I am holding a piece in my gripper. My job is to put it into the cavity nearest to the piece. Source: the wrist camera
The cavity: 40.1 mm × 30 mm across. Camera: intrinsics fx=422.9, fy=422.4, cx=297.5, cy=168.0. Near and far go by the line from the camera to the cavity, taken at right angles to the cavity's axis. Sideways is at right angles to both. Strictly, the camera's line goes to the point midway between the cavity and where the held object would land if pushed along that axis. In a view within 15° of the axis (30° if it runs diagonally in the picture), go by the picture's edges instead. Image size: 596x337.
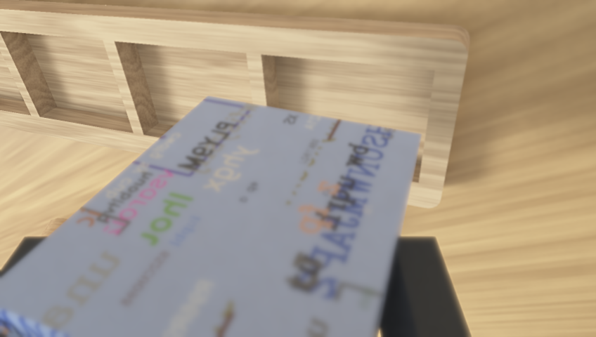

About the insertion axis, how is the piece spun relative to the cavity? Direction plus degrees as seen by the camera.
CW 3°

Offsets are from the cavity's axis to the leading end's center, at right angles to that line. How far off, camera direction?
2.1 mm too close to the camera.

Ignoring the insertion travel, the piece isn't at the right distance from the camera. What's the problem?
It's too close to the camera.
